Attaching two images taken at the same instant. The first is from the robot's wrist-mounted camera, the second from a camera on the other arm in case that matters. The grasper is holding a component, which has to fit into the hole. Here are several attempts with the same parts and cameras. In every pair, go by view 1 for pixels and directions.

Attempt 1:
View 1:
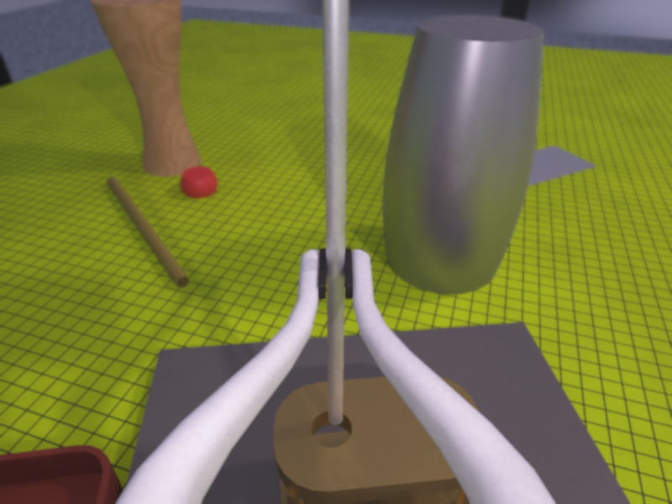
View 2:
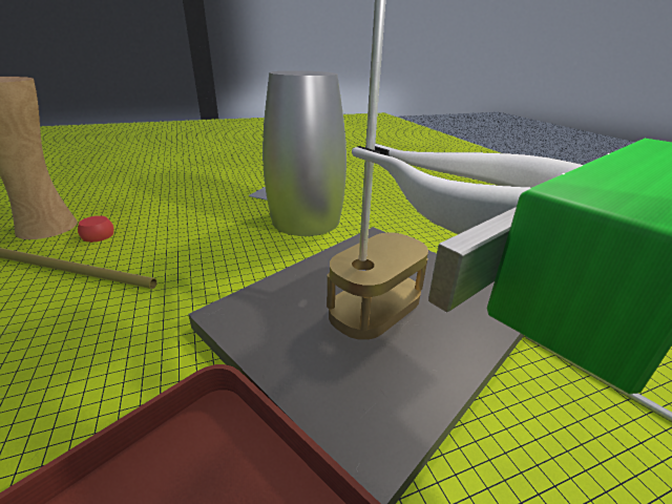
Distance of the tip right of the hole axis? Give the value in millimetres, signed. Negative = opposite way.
1
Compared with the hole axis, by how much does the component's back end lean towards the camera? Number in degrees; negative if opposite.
-0.3
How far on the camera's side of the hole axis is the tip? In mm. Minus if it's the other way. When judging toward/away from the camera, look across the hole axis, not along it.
-2
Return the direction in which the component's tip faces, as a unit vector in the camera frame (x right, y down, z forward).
[0.00, 0.81, 0.58]

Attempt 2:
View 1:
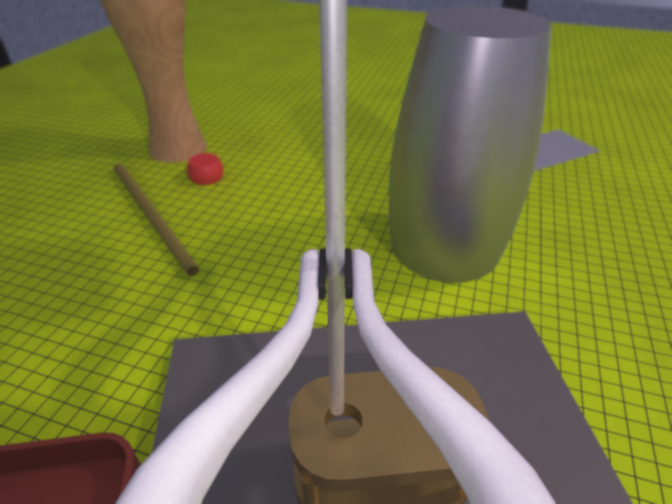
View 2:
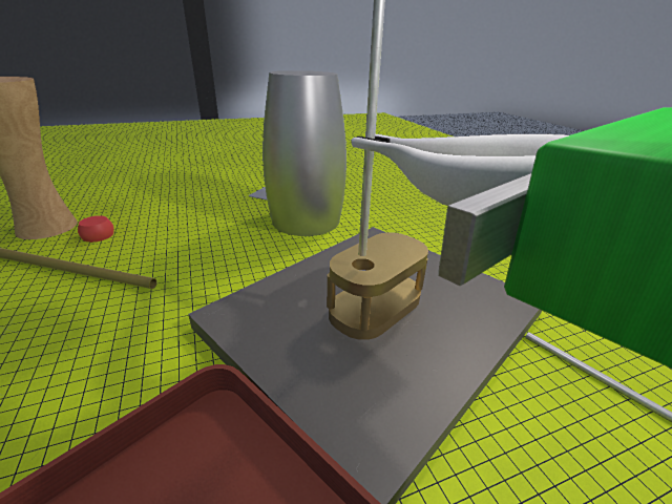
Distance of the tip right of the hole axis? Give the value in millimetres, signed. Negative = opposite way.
-2
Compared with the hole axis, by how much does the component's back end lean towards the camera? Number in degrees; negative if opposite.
0.0
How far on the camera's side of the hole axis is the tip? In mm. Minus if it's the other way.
1
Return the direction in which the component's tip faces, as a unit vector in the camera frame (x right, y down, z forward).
[0.01, 0.78, 0.63]

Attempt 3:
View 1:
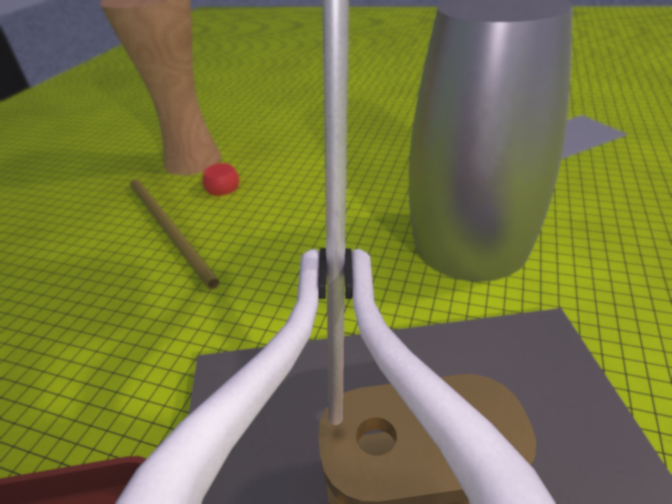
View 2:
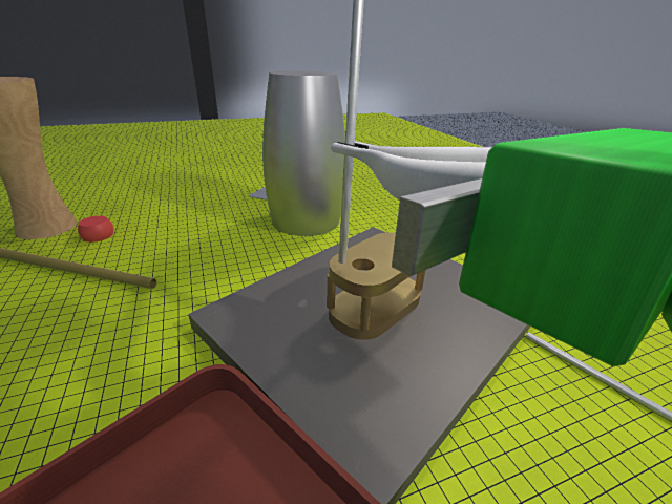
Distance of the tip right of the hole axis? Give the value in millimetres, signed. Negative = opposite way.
-12
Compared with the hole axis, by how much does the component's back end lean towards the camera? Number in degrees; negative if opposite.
-2.9
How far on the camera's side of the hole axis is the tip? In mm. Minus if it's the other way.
-4
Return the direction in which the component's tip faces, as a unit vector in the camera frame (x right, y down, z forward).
[0.00, 0.81, 0.58]

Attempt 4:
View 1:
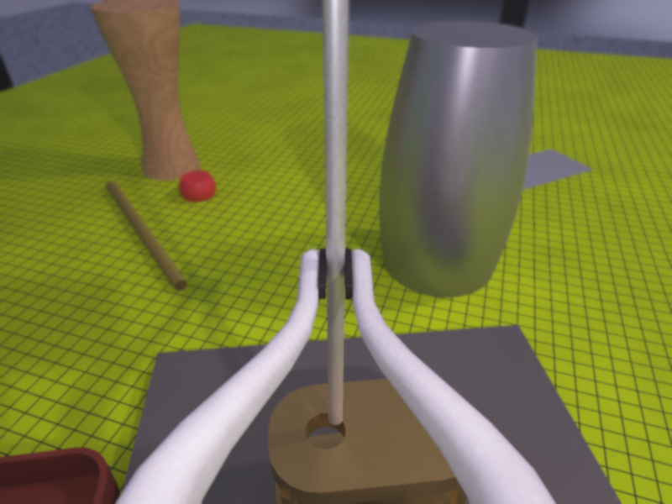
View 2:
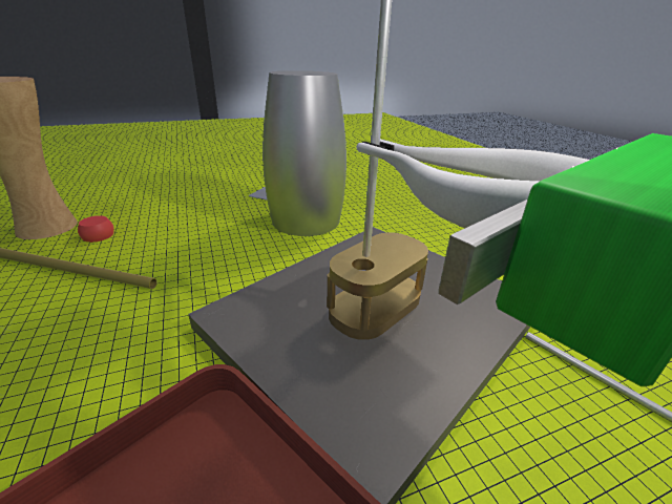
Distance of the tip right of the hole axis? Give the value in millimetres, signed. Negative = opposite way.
3
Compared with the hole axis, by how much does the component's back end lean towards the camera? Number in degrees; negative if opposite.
0.0
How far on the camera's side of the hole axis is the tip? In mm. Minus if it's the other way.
-1
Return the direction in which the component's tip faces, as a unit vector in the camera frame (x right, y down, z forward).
[0.00, 0.81, 0.58]

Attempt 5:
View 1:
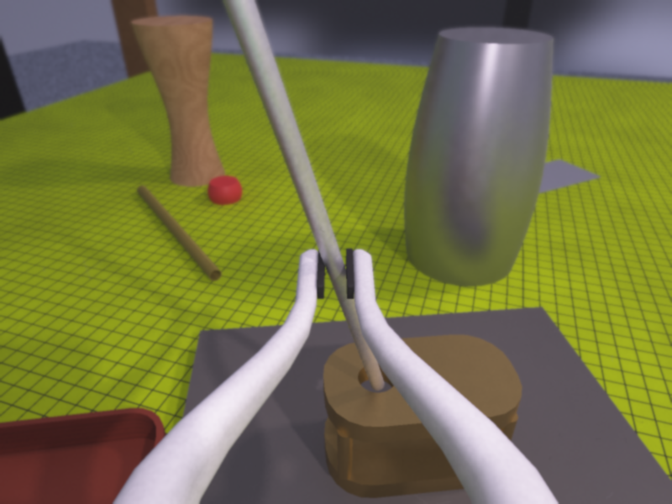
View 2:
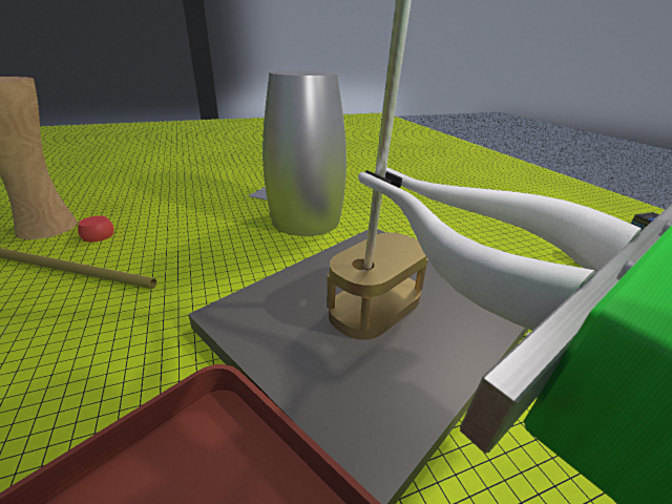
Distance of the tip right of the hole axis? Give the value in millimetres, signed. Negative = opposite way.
0
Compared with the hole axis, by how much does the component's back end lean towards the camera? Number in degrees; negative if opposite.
16.8
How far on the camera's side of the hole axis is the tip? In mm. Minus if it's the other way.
4
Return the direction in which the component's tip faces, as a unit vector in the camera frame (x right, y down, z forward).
[0.23, 0.66, 0.72]
